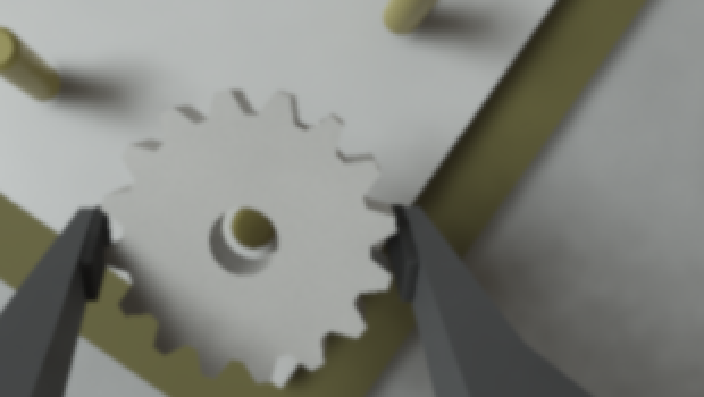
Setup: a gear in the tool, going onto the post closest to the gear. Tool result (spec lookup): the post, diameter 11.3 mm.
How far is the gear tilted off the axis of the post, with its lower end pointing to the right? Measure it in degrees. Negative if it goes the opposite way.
7

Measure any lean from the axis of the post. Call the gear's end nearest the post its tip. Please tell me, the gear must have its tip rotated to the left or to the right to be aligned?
To the left.

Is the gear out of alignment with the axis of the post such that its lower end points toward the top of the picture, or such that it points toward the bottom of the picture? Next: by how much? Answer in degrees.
up, 11°

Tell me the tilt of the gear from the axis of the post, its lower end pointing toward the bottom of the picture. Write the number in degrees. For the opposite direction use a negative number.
-11

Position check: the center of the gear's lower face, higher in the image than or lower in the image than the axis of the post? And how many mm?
lower, 1 mm

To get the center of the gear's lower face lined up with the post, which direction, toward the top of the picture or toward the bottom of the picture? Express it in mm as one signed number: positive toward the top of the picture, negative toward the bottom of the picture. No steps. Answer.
1

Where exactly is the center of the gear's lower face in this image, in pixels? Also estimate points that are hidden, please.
(254, 227)

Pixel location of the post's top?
(253, 226)

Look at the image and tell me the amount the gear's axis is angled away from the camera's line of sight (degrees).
12°

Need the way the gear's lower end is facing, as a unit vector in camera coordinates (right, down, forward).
[0.15, -0.22, 0.96]

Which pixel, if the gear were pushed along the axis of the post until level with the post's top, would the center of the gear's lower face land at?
(253, 229)
